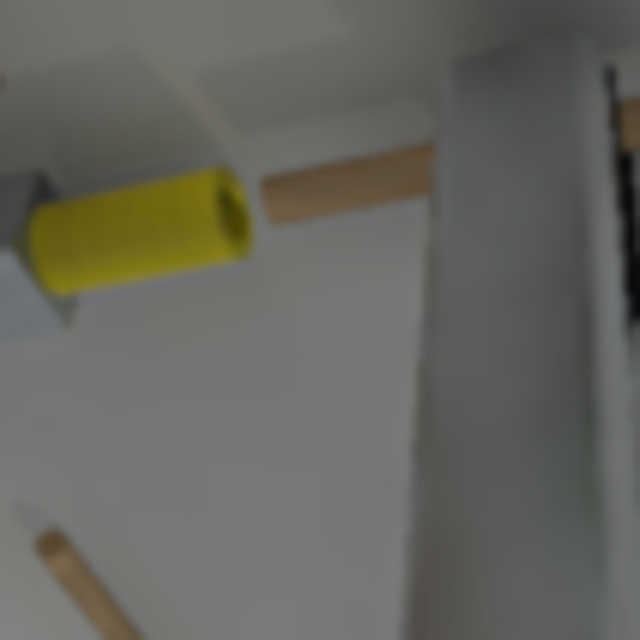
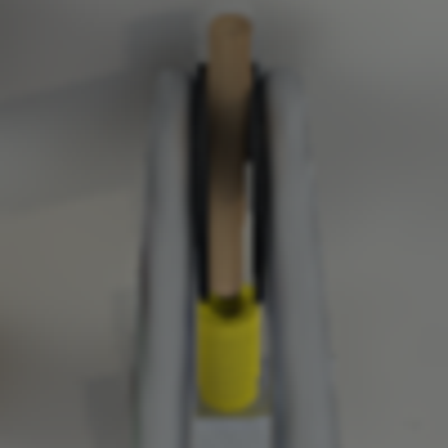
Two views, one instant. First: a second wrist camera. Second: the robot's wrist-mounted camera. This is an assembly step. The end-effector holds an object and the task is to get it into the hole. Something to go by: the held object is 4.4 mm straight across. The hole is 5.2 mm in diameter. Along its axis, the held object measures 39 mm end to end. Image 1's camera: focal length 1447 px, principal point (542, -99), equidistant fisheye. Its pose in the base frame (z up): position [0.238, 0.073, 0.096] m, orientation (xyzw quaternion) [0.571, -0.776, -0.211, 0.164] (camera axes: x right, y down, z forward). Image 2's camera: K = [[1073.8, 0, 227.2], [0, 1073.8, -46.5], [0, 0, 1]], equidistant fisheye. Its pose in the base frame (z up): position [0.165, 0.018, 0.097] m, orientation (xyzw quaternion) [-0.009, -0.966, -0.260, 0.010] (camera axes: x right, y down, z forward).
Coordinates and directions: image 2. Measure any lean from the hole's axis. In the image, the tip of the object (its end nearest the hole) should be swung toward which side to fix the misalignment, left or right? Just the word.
right
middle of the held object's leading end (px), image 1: (270, 201)
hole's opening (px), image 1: (233, 212)
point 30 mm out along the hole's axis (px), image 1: (566, 135)
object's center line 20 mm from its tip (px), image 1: (493, 155)
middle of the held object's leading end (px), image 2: (225, 281)
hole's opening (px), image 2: (226, 302)
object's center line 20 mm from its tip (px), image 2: (228, 163)
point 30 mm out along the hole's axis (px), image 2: (223, 120)
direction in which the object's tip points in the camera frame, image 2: [-0.02, 0.87, 0.50]
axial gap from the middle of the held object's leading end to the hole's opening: 4 mm
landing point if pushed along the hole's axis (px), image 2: (225, 300)
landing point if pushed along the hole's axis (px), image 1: (233, 209)

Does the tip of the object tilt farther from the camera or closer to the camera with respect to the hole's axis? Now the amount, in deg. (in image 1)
1° closer
